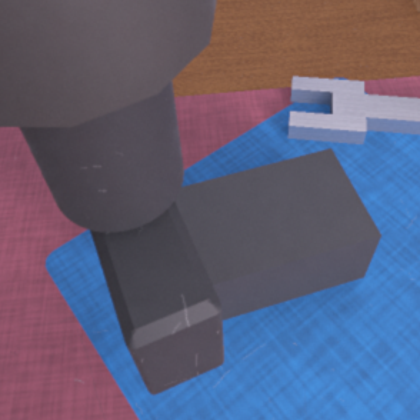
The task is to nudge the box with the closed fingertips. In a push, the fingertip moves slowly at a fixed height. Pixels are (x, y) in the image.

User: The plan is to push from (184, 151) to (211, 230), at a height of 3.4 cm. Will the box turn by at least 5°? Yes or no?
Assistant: Yes
